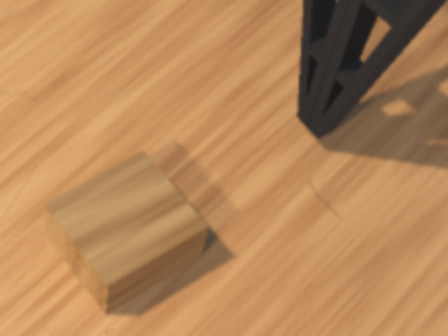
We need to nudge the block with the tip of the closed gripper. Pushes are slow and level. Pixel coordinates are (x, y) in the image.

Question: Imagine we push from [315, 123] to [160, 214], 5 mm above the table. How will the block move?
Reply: It slides along with almost no turn.
